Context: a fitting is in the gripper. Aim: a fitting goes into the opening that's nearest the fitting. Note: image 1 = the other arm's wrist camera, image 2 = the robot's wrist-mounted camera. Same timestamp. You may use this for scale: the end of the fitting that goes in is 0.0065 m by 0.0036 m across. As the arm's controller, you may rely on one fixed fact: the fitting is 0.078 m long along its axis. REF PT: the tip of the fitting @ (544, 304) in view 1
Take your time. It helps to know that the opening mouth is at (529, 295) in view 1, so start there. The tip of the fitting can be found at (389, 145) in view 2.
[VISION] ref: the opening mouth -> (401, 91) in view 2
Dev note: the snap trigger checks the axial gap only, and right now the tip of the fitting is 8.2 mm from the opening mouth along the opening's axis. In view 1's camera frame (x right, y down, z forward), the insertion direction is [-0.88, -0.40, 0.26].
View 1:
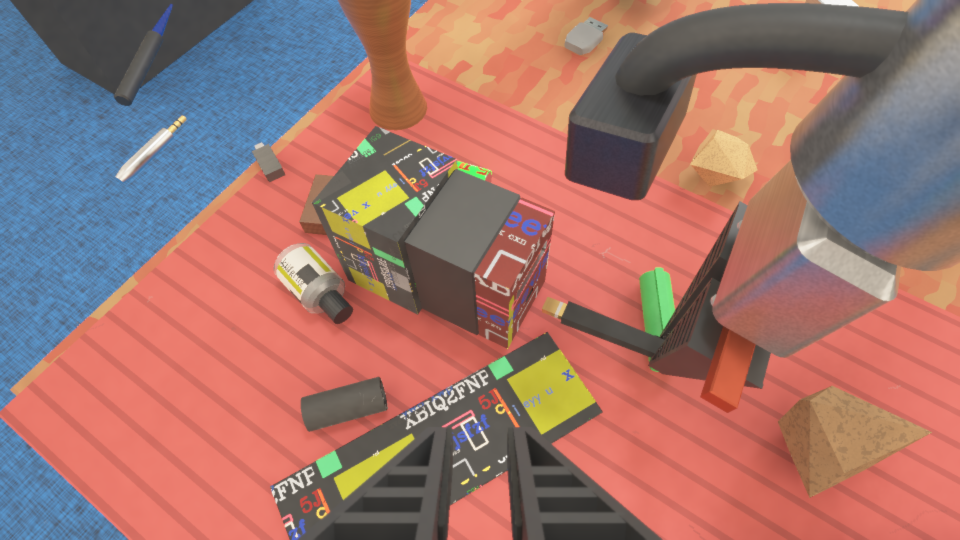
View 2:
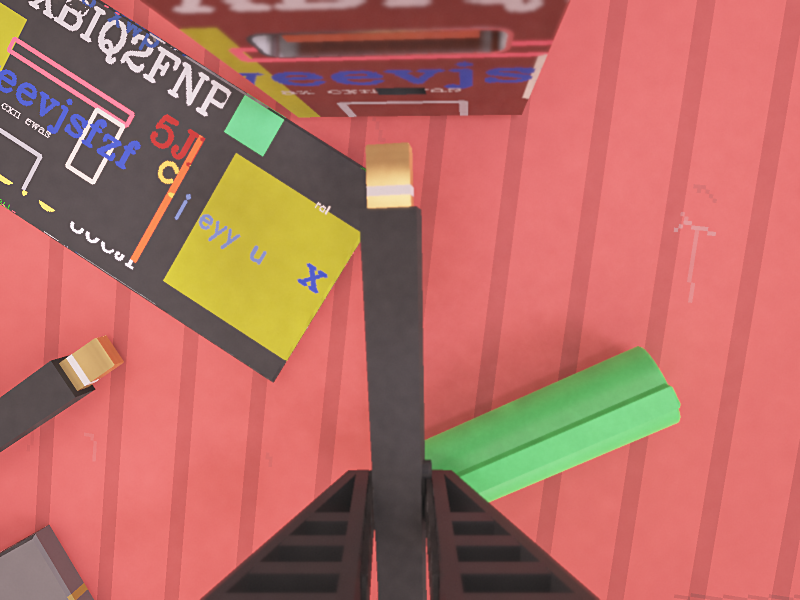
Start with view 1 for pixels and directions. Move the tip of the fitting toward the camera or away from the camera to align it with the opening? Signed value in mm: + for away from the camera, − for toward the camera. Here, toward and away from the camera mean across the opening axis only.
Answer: 1.7
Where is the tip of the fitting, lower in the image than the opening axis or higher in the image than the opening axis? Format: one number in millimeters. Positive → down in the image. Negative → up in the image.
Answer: 0.9
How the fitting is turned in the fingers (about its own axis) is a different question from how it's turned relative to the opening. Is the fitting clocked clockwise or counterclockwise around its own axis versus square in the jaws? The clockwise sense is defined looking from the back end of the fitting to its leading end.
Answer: Counterclockwise
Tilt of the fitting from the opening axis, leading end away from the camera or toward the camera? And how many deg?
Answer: 1° away
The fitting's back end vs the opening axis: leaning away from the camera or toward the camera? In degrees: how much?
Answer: 1° toward
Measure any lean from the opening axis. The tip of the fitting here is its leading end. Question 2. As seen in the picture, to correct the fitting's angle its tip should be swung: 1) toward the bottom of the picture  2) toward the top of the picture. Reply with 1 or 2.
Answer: 2
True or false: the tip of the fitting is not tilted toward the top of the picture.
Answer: True
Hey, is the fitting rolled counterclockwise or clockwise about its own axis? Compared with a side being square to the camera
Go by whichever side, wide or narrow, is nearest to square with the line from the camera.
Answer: Clockwise
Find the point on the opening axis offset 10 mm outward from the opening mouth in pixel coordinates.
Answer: (549, 304)
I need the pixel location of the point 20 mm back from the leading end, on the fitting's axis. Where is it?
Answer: (587, 321)
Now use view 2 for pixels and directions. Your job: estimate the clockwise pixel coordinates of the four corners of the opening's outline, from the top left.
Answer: (374, 88), (424, 87), (426, 94), (378, 95)
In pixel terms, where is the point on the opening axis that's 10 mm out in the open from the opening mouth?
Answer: (400, 159)
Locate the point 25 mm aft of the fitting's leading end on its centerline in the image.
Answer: (394, 312)
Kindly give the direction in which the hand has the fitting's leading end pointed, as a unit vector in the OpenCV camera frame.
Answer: [-0.03, -1.00, -0.05]
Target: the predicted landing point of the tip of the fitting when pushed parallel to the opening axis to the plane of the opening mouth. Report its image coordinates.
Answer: (389, 89)
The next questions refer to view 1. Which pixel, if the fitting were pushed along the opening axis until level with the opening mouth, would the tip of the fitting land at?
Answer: (527, 296)
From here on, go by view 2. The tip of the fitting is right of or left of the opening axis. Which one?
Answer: Left
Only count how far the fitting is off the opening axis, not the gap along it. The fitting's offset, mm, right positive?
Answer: -1.7 mm
